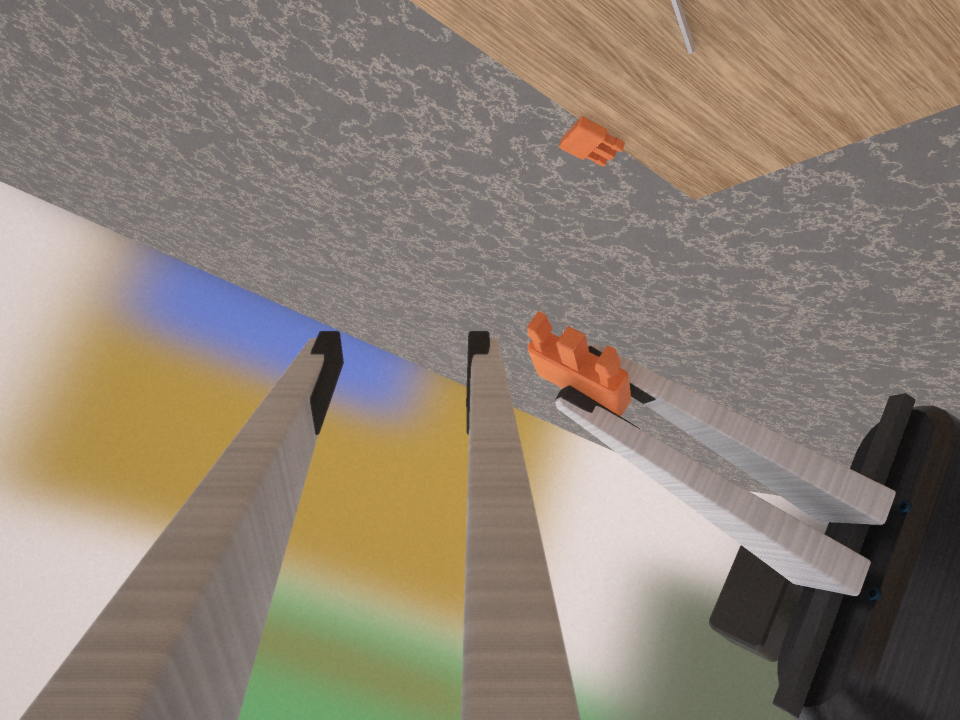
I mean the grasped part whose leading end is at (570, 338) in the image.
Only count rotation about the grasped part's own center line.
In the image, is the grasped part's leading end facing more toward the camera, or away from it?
toward
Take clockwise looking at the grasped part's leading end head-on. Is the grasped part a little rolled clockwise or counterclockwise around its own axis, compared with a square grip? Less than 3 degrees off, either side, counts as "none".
clockwise
